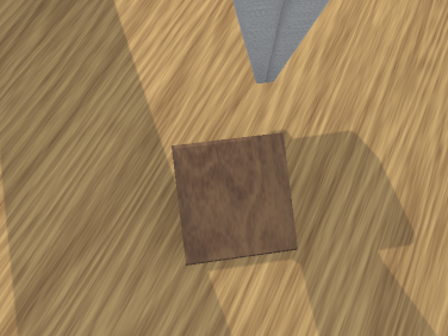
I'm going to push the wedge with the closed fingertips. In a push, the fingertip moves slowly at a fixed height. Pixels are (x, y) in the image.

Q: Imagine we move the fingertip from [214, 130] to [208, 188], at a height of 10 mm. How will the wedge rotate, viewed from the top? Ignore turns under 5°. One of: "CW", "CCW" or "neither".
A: CCW
